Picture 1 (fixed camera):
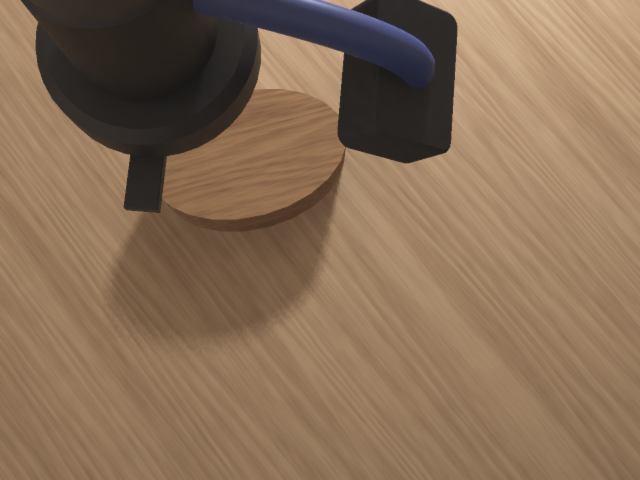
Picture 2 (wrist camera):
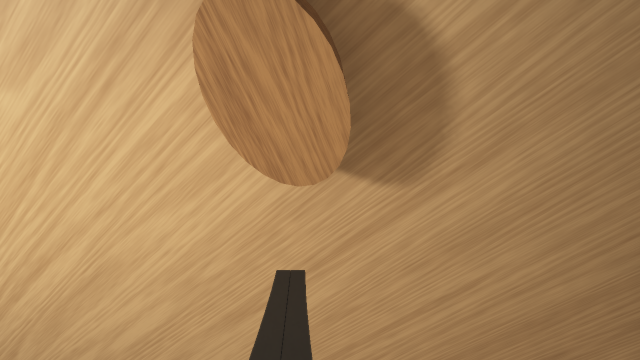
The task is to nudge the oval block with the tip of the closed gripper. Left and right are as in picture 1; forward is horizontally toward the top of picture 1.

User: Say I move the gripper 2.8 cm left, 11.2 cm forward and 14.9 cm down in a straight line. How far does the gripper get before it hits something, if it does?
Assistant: All the way
